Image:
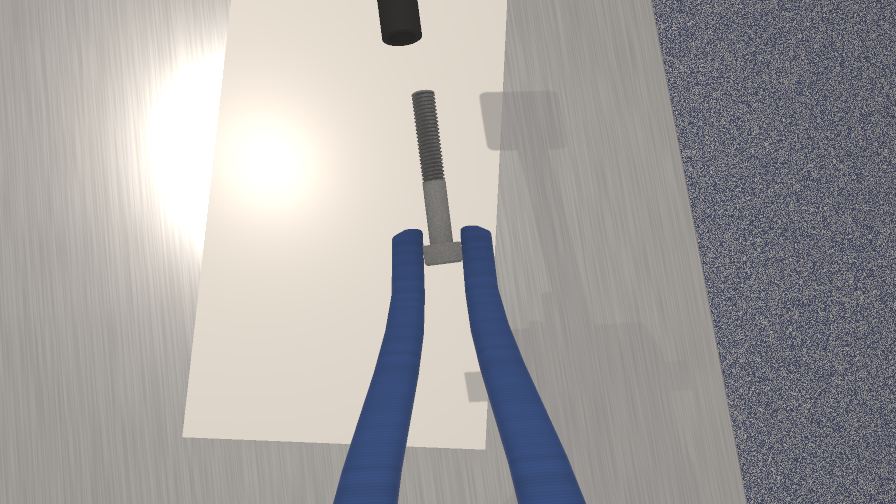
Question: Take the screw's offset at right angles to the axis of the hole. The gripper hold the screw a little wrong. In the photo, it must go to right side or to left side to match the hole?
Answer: Left side
